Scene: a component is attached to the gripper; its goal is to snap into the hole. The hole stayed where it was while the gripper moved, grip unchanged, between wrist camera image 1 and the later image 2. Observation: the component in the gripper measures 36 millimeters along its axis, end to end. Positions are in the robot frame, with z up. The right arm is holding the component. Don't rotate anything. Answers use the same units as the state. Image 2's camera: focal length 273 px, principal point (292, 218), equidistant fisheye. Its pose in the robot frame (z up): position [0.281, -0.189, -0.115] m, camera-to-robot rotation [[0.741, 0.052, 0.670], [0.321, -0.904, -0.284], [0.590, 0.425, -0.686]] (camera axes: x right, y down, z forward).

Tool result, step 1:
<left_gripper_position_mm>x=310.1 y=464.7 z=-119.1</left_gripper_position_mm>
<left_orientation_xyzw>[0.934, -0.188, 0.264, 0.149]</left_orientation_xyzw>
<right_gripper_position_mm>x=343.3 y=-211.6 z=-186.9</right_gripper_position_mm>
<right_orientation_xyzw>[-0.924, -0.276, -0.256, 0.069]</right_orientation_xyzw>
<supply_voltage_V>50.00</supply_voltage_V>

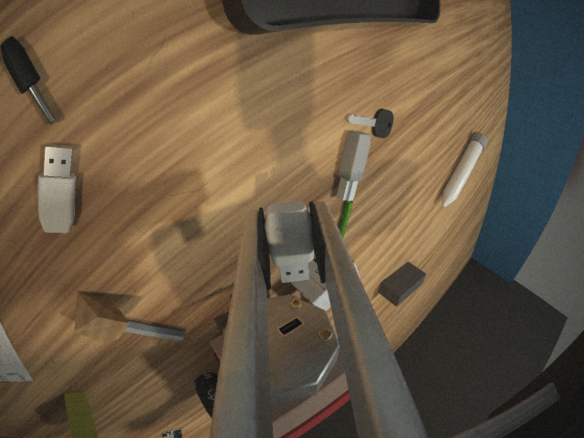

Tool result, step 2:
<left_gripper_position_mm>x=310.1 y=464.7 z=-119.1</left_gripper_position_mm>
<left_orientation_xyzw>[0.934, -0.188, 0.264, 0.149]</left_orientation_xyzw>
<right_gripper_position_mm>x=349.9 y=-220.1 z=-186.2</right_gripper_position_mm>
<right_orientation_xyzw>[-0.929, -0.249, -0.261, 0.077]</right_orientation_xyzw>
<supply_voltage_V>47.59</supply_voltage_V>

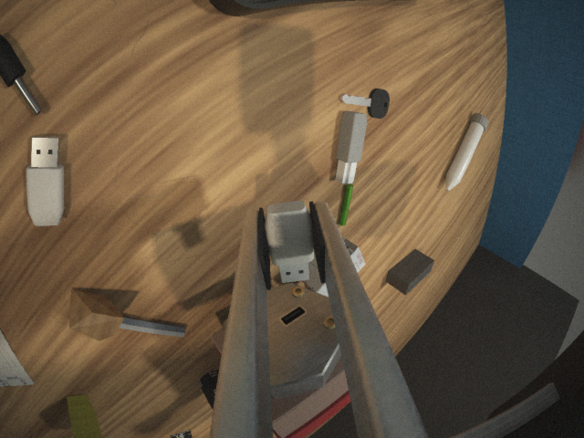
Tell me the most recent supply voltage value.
47.59 V
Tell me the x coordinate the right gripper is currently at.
349.9
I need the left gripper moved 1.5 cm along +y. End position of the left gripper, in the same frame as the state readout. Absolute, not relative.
x=310.1 y=479.7 z=-119.1
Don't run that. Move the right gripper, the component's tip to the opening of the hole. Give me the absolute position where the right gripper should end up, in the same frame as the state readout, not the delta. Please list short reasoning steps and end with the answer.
Now at x=349.9 y=-220.1 z=-186.2
Move by x=14.6 y=-28.8 z=-4.2
x: 349.9 + 14.6 = 364.5
y: -220.1 - 28.8 = -248.9
z: -186.2 - 4.2 = -190.4
So: x=364.5 y=-248.9 z=-190.4
